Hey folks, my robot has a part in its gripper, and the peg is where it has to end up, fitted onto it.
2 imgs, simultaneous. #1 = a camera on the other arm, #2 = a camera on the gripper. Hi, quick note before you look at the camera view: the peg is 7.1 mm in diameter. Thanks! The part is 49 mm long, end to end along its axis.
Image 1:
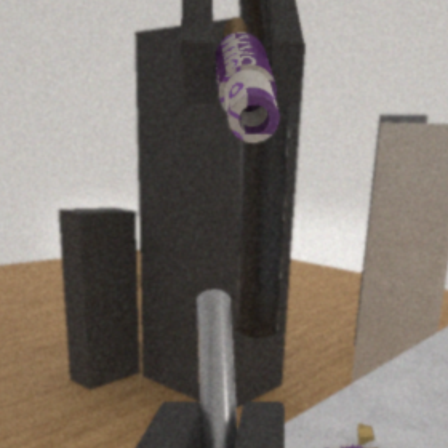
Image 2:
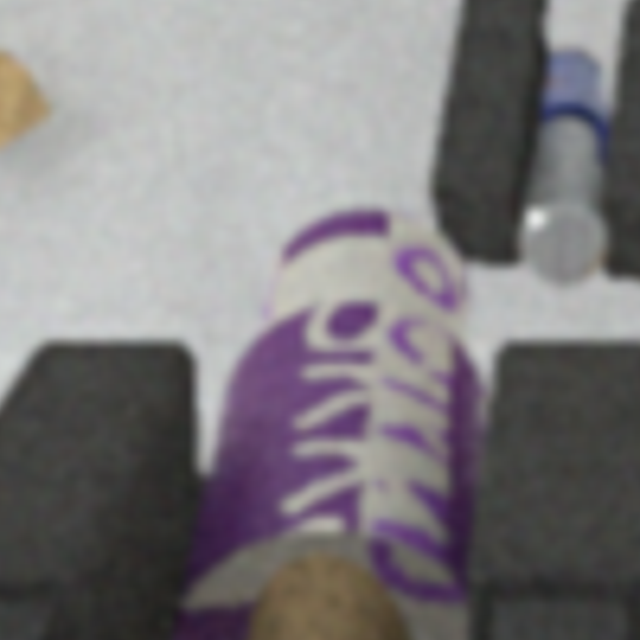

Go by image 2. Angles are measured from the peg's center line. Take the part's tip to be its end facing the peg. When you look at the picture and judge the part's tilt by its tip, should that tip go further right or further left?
The tip should go further right.
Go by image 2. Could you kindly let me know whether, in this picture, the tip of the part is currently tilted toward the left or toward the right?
The tip is tilted toward the left.
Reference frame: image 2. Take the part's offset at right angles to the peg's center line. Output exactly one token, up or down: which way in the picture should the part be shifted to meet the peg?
down
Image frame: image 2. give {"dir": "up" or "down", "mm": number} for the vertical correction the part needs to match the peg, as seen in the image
{"dir": "down", "mm": 5}
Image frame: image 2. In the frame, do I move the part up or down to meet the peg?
down
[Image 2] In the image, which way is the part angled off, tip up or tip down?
Tip up
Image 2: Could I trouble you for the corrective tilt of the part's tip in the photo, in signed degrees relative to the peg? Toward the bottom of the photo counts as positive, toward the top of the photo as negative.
+19.0°
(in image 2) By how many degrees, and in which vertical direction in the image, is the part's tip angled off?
19.0° up
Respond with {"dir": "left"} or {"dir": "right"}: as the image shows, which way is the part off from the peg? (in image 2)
{"dir": "left"}
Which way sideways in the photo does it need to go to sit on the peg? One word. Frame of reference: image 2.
right
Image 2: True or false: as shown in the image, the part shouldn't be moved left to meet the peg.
True
